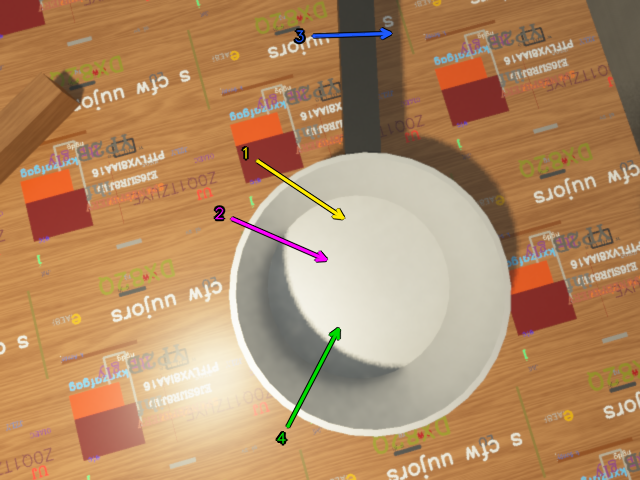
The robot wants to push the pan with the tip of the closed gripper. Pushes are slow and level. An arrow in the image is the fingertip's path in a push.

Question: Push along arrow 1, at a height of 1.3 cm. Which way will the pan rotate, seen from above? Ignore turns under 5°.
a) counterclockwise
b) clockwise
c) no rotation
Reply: b
